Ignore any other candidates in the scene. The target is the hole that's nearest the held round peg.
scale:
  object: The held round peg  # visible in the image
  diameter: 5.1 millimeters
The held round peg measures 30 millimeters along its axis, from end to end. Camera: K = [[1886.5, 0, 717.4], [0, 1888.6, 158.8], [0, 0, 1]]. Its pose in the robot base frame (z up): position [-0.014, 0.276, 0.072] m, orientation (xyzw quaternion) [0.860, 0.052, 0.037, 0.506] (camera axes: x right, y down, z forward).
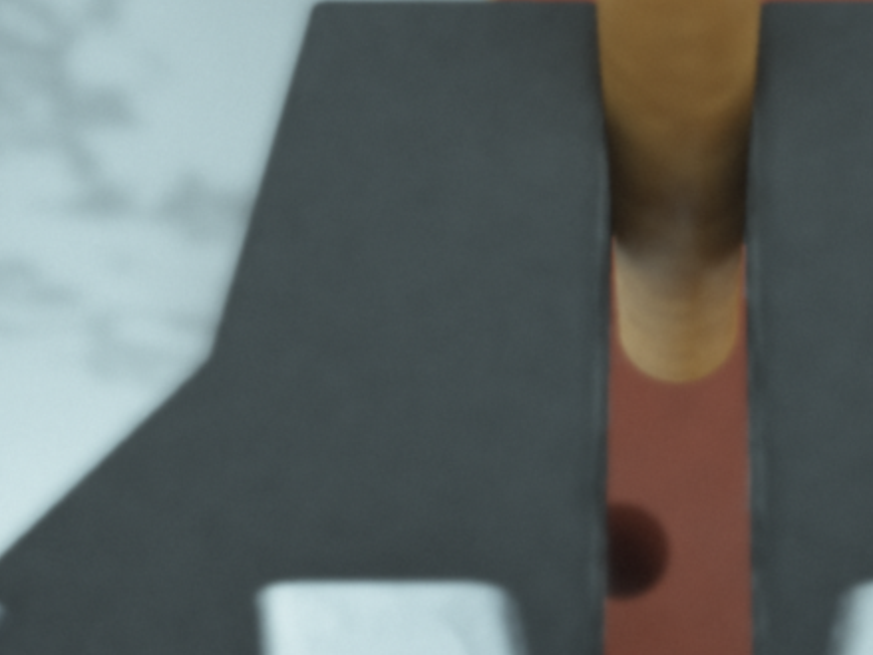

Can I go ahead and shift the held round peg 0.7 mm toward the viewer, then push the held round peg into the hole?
Not yet. That move goes the wrong way. Swing the held round peg's rear end 6 degrees to the right, pivoting on its tip. Move the held round peg 0.7 mm away from the viewer. Then guide it straight in.

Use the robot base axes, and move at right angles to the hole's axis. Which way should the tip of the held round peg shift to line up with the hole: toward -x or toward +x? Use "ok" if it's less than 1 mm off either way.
ok

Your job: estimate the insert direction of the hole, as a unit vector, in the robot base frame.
[0.00, -1.00, 0.00]

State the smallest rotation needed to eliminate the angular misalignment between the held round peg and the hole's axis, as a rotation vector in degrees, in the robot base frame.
[0, 0, -6]

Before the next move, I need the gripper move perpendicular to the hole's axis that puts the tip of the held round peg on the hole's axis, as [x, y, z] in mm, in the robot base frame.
[0.3, 0.0, -0.7]
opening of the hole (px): (620, 550)
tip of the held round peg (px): (678, 326)
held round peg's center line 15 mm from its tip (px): (678, 159)
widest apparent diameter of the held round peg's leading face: 118 px
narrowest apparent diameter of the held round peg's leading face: 108 px
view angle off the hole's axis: 18 degrees
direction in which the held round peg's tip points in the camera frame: [-0.02, 0.48, 0.88]
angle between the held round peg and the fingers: 90 degrees
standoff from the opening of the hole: 33.8 mm
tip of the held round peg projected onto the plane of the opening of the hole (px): (615, 561)
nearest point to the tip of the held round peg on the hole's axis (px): (684, 313)
